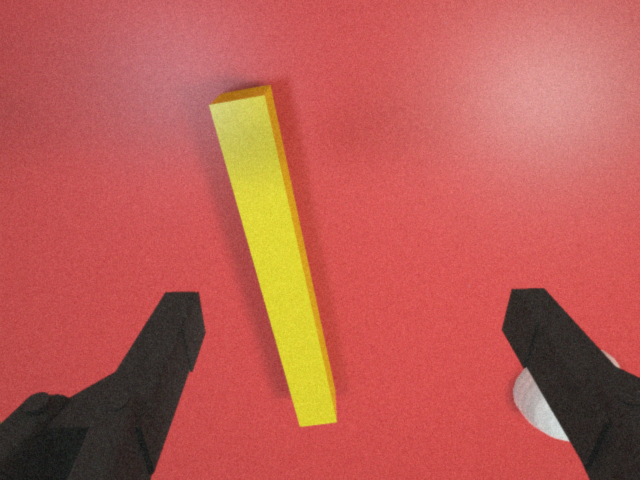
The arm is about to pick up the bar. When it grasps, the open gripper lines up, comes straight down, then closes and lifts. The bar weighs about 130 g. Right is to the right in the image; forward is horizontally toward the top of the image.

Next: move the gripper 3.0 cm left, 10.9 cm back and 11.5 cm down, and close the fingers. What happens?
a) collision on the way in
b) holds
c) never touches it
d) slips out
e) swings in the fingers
b

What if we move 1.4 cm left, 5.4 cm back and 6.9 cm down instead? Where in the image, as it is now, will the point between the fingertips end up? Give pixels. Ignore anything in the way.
[310, 311]

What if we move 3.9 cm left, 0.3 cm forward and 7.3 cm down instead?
[250, 197]
